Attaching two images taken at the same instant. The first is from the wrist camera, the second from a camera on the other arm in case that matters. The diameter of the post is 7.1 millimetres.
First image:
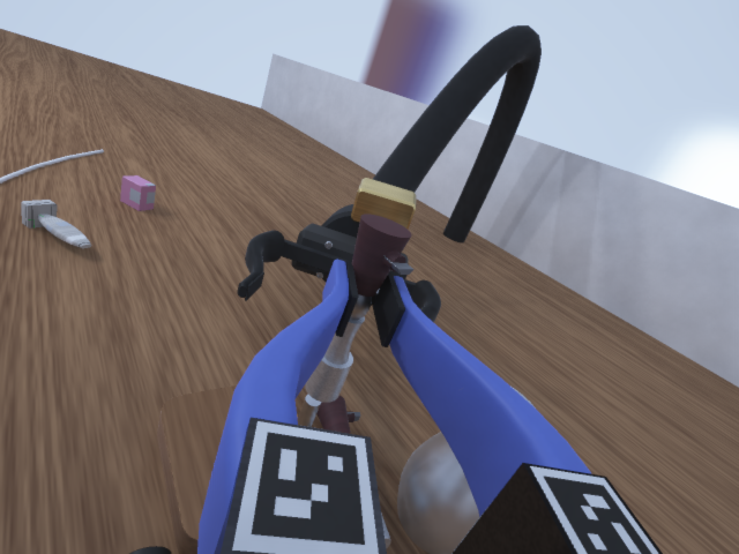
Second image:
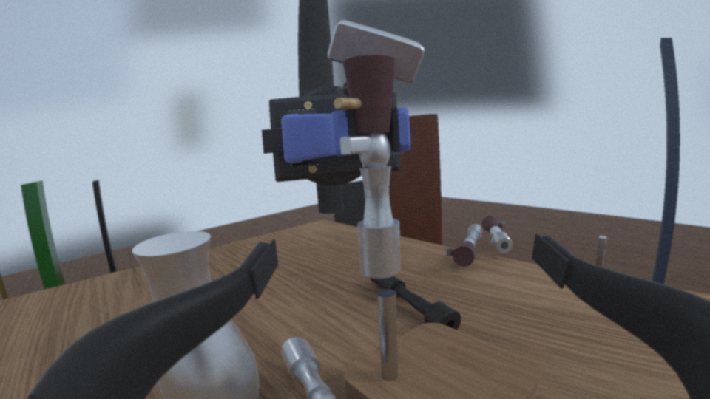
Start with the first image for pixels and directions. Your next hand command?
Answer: Move the grasped part 1.8 mm left and 1.5 mm to the far side. Then slide it straight on.
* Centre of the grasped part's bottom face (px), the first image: (322, 388)
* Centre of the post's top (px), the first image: (313, 399)
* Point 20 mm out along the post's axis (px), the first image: (327, 364)
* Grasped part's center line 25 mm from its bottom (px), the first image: (340, 342)
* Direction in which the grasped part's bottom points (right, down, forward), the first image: [-0.33, 0.86, 0.39]
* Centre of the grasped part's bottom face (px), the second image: (380, 270)
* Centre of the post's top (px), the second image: (386, 293)
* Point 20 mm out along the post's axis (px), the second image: (383, 242)
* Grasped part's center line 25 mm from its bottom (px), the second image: (377, 204)
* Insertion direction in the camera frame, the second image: [0.07, 0.98, 0.19]
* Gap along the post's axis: 8.7 mm
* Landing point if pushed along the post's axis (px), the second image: (381, 291)
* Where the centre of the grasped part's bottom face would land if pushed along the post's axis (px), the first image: (316, 403)
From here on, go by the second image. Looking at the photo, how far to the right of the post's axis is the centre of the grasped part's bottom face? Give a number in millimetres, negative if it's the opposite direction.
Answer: -1.7
